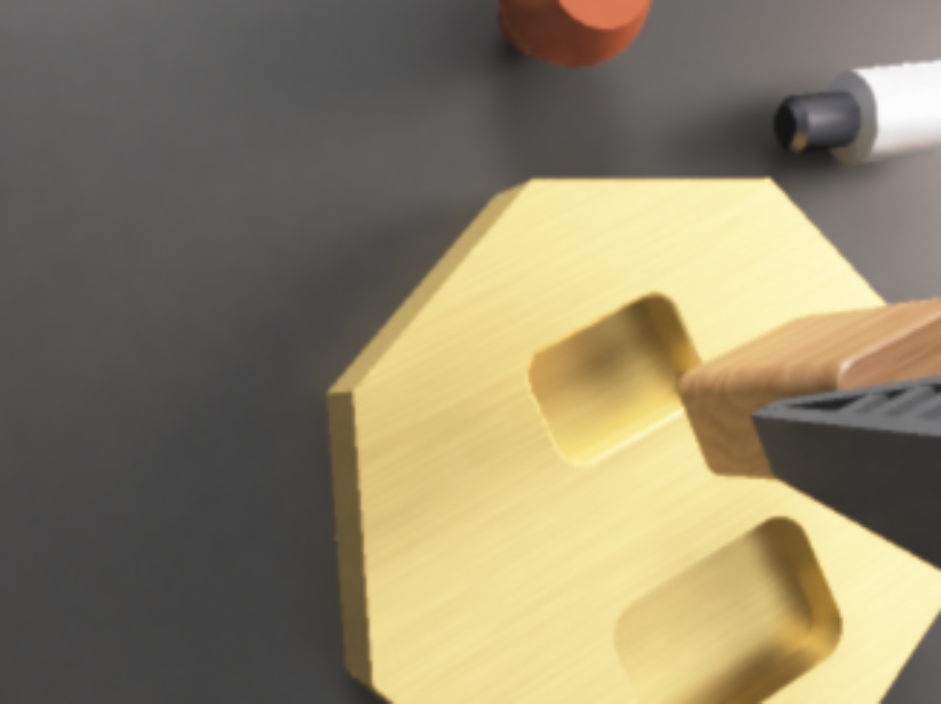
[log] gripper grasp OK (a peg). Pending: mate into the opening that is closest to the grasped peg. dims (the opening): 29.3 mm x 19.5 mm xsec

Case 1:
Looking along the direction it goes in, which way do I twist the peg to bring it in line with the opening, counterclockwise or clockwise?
Twist it 2.3° counterclockwise.
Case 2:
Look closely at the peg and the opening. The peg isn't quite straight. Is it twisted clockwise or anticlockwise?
clockwise
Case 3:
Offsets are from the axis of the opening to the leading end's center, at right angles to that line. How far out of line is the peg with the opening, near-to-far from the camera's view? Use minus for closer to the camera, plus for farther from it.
+14 mm
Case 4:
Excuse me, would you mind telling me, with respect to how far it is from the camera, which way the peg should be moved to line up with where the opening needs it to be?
Nearer the camera
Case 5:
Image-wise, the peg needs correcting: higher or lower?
Higher
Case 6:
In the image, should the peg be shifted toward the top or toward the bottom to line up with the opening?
Toward the top
